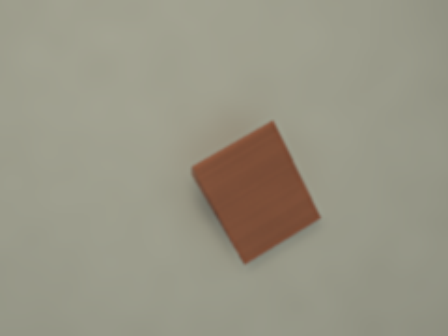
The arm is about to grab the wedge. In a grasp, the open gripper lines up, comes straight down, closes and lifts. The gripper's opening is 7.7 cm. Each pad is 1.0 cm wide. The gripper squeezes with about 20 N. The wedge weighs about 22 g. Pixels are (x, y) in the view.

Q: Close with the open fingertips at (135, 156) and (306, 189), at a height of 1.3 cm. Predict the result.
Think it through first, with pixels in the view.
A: Way in: clear.
The fingers overlap it by 0.8 cm from their tips.
They meet a corner or a slope.
That's too steep for friction to hold.
Answer: It slips out of the fingers as they lift.
